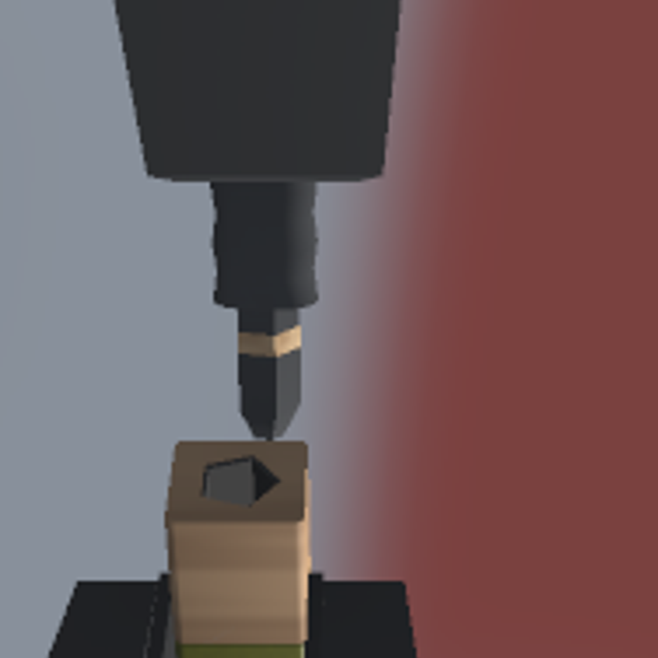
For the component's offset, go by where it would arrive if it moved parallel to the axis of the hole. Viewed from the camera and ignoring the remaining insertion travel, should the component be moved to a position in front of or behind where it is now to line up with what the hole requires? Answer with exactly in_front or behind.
in_front
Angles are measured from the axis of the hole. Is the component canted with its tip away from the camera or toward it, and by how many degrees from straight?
Tip toward the camera, 15°
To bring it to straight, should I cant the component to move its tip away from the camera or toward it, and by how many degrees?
Tip away from the camera, 15°
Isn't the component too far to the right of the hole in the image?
Yes
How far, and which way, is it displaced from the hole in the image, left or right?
3 mm right
